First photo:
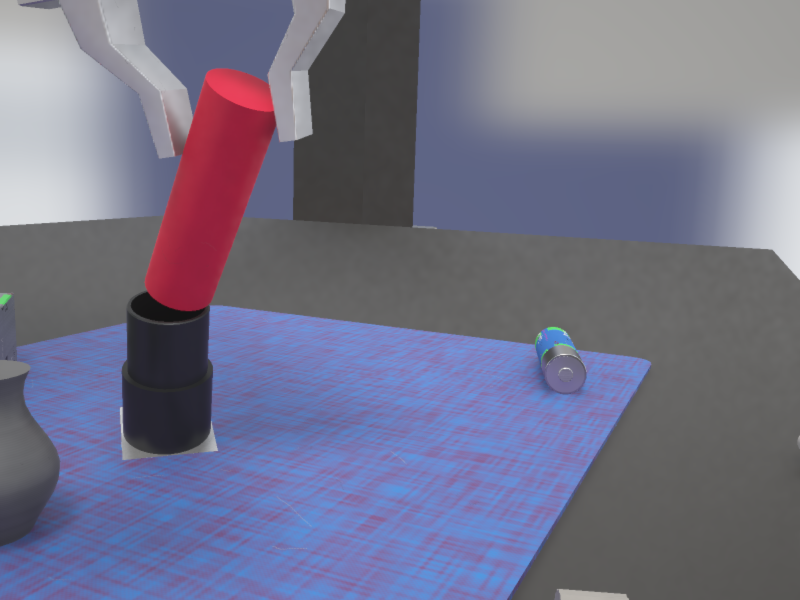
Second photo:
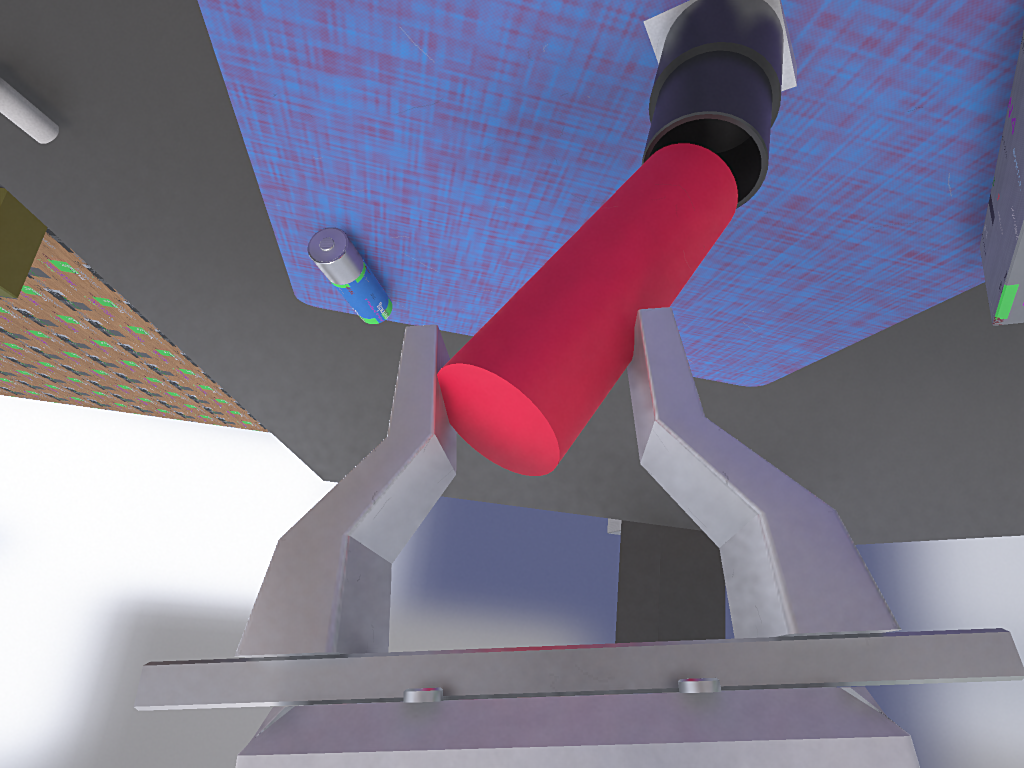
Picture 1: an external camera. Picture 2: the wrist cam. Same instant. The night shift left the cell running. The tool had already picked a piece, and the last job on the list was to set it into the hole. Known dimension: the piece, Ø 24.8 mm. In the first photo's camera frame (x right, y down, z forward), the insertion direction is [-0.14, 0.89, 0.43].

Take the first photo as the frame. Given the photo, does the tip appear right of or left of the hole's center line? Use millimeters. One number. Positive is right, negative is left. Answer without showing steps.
3.7
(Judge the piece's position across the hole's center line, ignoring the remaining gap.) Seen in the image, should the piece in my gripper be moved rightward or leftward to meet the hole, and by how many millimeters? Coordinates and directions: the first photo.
Leftward, 3.7 mm
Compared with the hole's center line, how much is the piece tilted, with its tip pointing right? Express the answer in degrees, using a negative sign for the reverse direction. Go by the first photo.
-13
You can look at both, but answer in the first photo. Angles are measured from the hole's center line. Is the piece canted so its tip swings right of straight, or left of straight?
Left
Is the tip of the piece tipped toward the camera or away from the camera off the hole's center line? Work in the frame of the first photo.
Away
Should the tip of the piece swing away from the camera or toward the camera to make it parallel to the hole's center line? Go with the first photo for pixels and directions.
Toward
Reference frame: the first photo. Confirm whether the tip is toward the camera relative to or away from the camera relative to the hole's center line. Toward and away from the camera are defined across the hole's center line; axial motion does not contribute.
Away
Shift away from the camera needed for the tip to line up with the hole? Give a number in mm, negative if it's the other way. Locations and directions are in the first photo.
-1.7
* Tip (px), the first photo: (179, 287)
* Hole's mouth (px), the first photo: (168, 304)
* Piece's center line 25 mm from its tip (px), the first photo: (197, 234)
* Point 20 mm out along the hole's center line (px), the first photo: (169, 254)
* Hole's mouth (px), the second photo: (702, 169)
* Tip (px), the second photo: (685, 194)
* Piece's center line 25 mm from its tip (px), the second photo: (641, 247)
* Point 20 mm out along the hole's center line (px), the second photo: (693, 224)
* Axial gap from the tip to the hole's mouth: 6.2 mm
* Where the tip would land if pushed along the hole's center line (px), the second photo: (688, 178)
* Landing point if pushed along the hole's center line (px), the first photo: (179, 302)
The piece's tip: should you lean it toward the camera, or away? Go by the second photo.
toward
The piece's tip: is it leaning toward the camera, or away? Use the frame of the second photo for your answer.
away
